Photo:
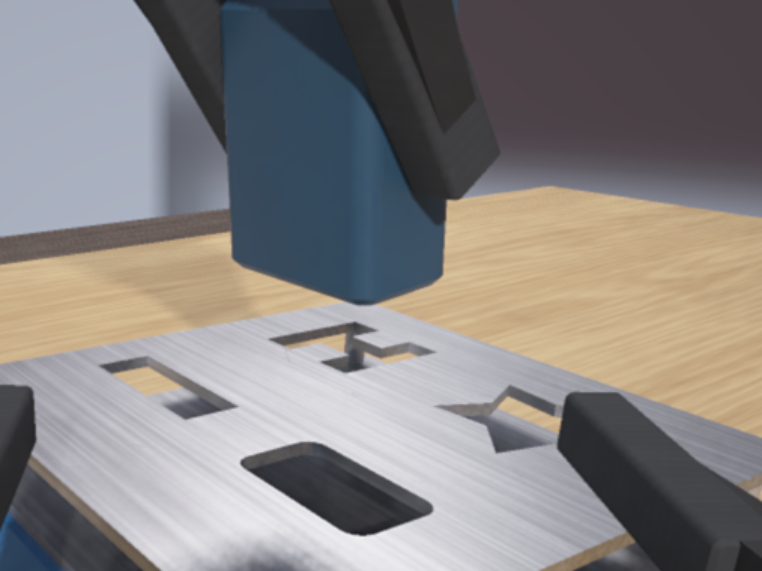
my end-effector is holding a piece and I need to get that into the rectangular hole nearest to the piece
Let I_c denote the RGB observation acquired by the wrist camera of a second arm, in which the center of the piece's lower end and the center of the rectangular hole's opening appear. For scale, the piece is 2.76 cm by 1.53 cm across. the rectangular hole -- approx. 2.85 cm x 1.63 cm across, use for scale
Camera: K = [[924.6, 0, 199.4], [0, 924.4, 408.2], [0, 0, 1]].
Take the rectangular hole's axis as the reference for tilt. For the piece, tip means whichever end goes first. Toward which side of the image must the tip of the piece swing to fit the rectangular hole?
Left
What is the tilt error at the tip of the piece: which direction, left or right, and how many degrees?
Right, 4°
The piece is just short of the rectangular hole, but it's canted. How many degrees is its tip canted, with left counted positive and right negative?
-4°
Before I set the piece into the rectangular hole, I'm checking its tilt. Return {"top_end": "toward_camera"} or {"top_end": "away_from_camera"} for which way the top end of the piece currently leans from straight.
{"top_end": "toward_camera"}
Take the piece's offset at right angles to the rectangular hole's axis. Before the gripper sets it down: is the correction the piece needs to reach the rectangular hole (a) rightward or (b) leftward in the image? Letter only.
a
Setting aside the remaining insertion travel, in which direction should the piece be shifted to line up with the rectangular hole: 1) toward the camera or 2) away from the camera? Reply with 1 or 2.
2
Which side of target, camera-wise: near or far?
Near.
